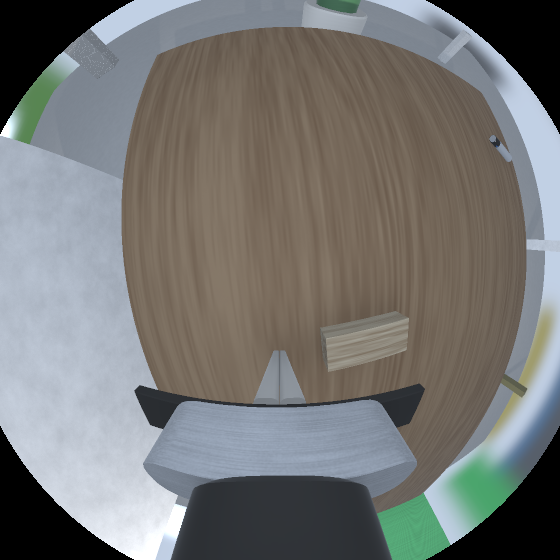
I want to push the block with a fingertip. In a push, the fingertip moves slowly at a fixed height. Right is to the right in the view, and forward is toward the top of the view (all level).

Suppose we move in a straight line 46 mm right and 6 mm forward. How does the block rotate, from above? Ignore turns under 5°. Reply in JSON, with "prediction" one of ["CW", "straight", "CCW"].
{"prediction": "straight"}

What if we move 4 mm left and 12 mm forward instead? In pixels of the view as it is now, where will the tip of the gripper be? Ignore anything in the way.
[273, 340]

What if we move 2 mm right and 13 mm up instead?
[282, 365]
